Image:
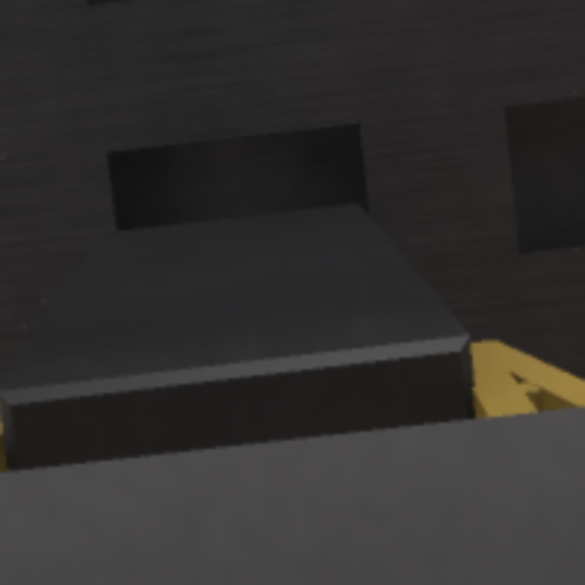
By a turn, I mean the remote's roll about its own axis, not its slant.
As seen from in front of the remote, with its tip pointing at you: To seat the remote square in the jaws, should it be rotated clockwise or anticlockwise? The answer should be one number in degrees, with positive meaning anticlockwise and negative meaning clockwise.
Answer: 0
